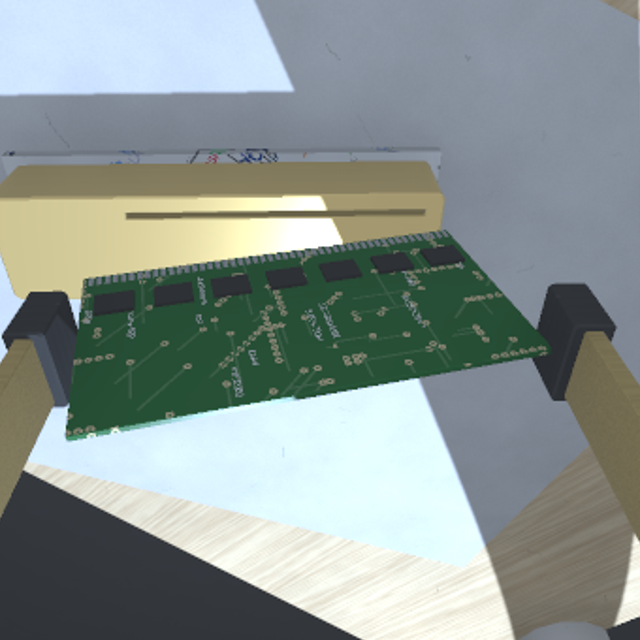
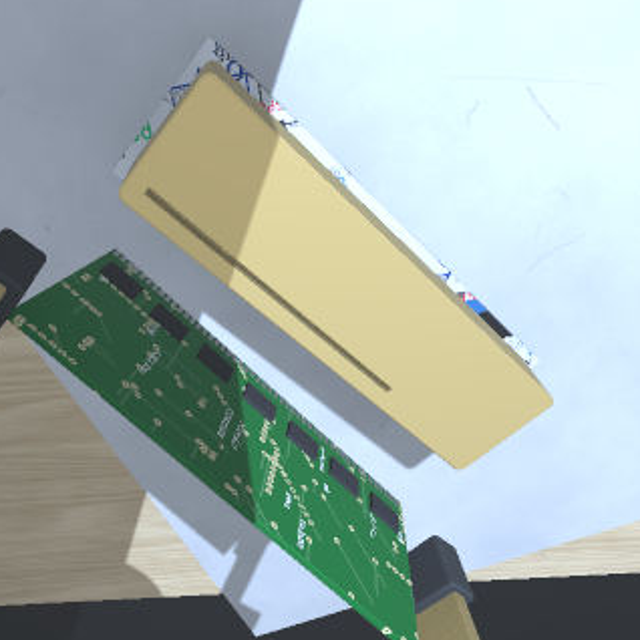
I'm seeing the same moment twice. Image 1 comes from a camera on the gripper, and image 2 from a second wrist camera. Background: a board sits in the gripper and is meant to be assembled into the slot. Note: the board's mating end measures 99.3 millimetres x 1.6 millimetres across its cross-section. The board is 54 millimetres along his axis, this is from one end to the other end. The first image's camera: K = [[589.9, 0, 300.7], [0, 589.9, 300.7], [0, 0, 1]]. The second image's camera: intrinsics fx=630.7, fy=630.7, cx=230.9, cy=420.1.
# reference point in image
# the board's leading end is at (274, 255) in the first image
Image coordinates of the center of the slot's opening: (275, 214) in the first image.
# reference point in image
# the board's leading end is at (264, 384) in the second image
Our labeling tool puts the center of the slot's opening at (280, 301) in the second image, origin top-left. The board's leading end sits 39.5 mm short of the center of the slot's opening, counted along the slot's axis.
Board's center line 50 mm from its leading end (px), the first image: (322, 379)
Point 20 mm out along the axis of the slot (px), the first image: (272, 244)
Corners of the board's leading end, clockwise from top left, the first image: (94, 276), (437, 230), (436, 235), (95, 282)
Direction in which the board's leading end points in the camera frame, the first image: [-0.23, -0.57, 0.79]
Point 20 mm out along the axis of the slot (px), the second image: (284, 331)
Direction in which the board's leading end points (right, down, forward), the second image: [0.17, -0.44, 0.88]
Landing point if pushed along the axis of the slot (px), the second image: (258, 316)
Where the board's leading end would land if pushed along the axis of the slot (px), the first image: (279, 192)

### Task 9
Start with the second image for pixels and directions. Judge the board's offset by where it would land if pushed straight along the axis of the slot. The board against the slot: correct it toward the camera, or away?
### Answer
toward the camera

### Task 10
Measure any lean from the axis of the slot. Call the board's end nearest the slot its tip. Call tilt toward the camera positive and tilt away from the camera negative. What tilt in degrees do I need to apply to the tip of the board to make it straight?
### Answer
+10°

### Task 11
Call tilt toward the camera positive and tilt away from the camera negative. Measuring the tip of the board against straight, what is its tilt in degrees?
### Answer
-10°

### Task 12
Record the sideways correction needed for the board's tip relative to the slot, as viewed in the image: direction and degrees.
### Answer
Left, 8°

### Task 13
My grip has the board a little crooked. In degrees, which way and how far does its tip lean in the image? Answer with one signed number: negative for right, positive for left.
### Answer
-8°
